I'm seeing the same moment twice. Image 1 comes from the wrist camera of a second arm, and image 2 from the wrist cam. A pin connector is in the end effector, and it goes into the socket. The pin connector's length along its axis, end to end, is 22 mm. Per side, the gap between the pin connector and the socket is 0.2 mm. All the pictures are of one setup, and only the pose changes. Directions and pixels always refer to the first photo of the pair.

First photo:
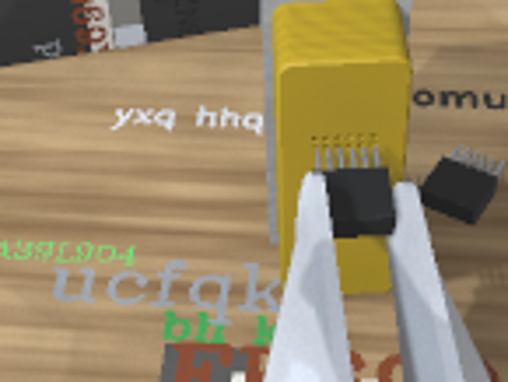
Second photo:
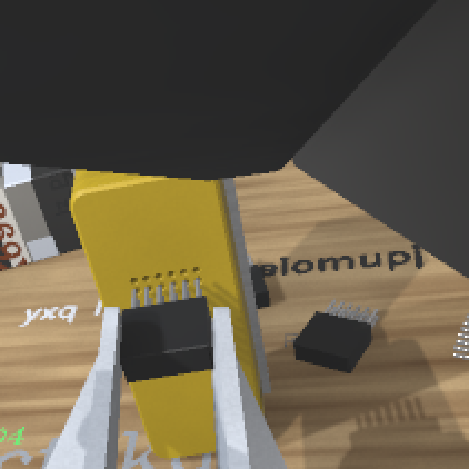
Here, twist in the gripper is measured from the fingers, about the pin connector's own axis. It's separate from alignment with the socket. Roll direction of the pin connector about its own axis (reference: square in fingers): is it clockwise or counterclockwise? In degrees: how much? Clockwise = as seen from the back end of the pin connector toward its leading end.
12.3° counterclockwise
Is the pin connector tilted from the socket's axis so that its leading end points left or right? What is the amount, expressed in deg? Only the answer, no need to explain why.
0.1° left
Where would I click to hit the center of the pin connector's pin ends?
(345,153)
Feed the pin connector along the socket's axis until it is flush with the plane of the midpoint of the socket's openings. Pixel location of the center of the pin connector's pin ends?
(344,141)
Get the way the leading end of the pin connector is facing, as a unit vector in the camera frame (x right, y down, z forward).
[-0.04, -0.71, 0.70]

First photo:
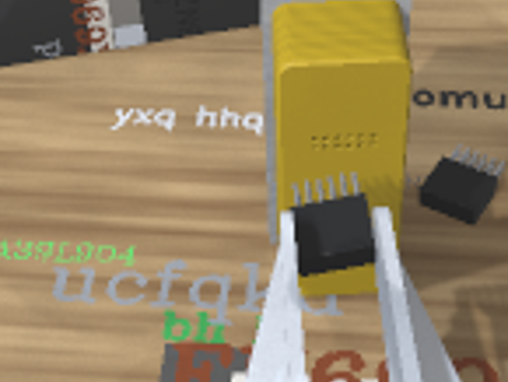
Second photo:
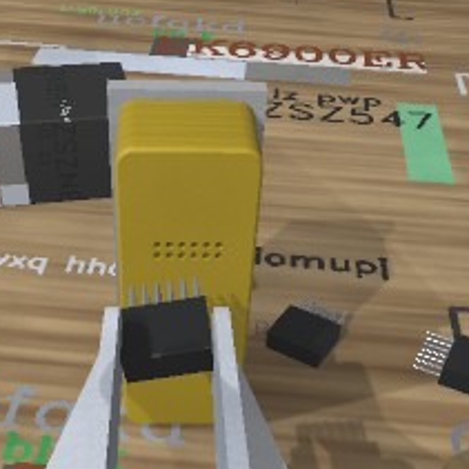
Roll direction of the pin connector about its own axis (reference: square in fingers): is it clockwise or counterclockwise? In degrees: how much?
10.4° counterclockwise
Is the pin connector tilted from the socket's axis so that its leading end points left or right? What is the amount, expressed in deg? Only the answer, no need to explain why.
1.3° left
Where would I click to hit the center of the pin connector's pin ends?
(325,182)
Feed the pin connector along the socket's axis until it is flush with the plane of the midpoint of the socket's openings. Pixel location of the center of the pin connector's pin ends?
(321,148)
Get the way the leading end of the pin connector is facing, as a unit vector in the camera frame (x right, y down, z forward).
[-0.06, -0.72, 0.69]

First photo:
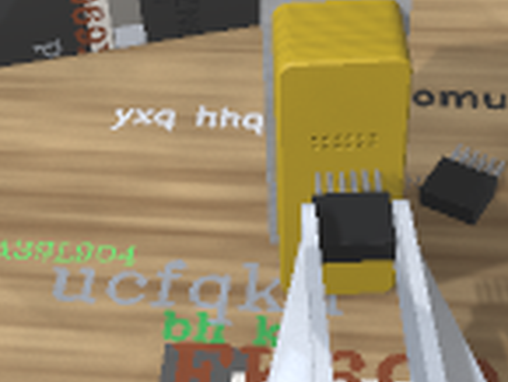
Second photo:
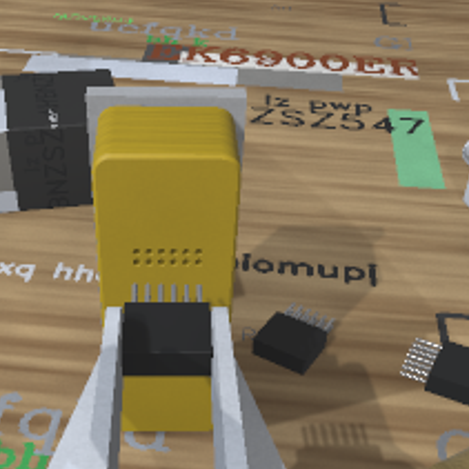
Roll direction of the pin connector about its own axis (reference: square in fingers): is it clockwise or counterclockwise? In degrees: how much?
0.0°
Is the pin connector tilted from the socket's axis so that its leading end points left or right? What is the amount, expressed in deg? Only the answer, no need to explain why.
0.1° right
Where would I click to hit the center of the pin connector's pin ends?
(347,176)
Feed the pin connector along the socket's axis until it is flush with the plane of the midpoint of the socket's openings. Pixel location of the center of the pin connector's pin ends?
(343,147)
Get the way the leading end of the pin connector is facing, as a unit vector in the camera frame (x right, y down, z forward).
[-0.03, -0.70, 0.72]

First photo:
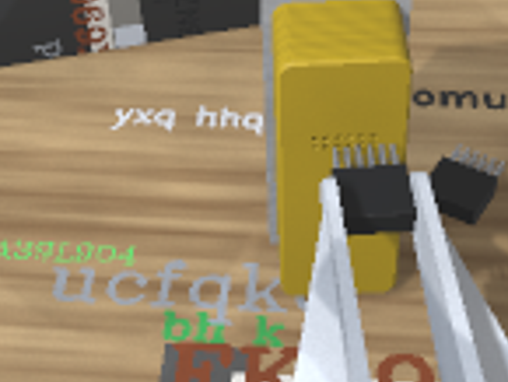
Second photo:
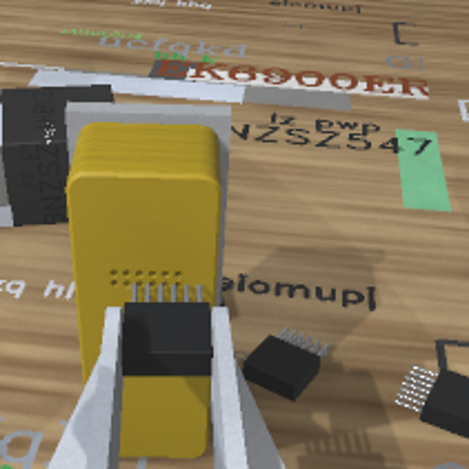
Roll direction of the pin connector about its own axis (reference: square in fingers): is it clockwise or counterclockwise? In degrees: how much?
0.0°
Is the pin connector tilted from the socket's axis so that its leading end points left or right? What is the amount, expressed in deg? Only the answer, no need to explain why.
1.6° left
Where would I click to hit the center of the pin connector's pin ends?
(363,151)
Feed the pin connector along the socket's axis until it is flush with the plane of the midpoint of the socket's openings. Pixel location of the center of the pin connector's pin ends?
(362,146)
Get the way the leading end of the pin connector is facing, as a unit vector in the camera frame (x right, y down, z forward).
[-0.06, -0.71, 0.70]

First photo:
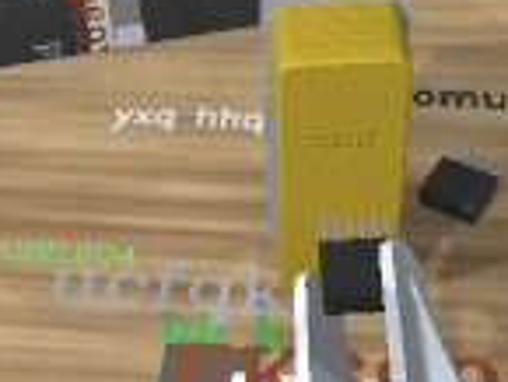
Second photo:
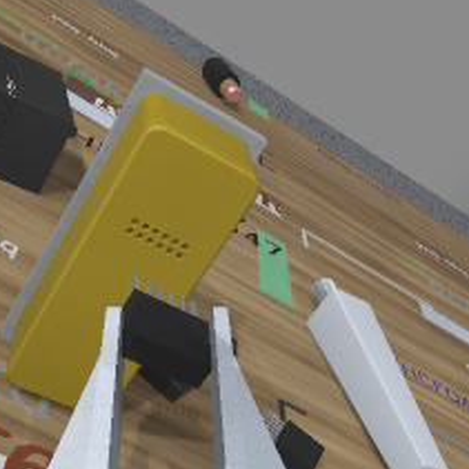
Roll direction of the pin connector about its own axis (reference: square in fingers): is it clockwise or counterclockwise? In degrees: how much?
30.0° clockwise
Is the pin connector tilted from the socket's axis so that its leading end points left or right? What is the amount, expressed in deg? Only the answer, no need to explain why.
0.5° left
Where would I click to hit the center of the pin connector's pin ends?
(354,220)
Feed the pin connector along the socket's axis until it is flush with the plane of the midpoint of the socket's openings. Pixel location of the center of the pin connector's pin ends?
(344,141)
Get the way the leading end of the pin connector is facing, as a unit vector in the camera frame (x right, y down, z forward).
[-0.04, -0.71, 0.71]

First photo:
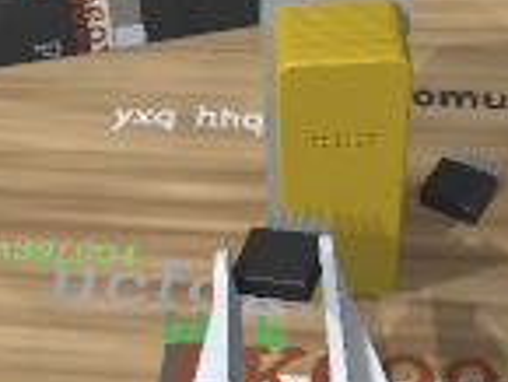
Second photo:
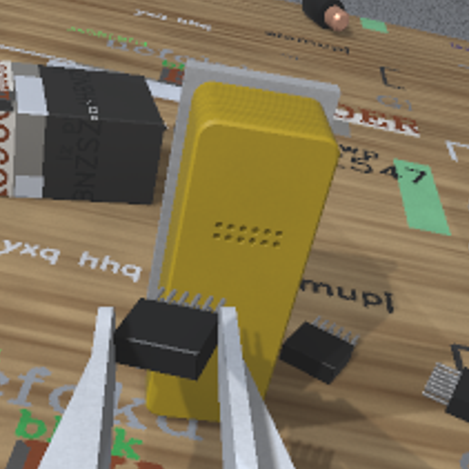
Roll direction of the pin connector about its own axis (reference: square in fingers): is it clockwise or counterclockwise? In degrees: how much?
0.8° clockwise
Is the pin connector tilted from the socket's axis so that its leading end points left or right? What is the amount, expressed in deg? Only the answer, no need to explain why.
20.2° right
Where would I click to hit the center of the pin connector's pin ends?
(300,215)
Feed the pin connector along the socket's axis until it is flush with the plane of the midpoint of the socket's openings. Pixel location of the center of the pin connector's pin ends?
(296,172)
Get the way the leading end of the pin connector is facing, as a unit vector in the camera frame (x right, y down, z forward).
[0.32, -0.67, 0.67]
